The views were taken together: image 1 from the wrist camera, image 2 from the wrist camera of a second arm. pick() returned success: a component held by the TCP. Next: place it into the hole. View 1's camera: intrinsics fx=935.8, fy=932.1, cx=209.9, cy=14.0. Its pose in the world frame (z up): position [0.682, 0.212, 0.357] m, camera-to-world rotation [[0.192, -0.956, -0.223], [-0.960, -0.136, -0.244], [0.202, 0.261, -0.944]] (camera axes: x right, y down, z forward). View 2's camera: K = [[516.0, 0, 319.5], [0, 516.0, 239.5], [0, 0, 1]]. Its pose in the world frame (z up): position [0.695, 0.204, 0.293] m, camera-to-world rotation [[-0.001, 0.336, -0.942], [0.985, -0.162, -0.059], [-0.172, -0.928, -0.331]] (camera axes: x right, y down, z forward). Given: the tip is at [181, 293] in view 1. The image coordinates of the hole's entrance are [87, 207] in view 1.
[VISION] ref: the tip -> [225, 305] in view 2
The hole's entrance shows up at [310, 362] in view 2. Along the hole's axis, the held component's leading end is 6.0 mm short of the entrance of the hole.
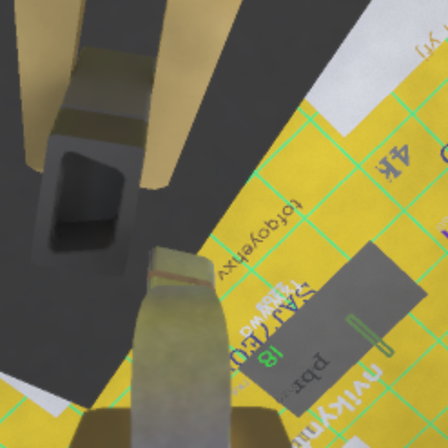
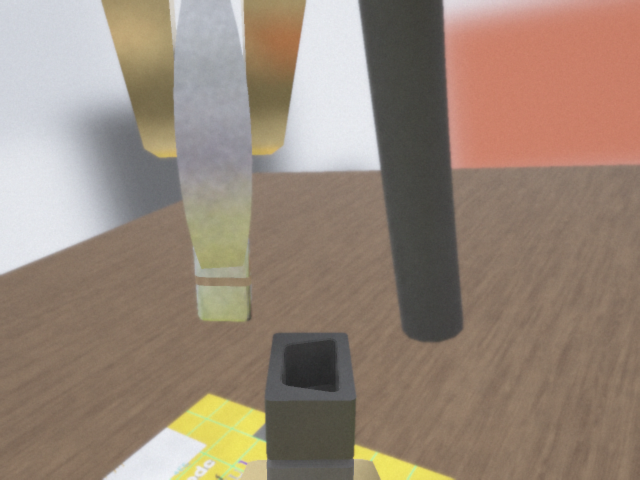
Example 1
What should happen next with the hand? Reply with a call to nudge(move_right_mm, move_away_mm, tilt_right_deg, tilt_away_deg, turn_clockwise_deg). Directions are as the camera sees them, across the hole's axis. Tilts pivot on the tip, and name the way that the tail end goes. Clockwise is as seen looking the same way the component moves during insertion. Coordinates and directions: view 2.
nudge(12.0, -7.4, 0, -3, 9)
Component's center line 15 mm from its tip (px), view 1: [181, 379]
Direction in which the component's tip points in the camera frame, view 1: [-0.03, -0.30, 0.95]
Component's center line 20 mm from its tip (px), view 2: [217, 171]
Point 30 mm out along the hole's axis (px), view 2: [310, 150]
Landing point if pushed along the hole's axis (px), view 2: [227, 340]
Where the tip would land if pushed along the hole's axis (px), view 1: [181, 267]
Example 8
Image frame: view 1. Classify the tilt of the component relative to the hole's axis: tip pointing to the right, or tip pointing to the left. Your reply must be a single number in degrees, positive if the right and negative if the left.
0
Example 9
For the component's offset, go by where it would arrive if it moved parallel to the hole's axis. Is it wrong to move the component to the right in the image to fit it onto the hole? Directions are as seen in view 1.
Yes
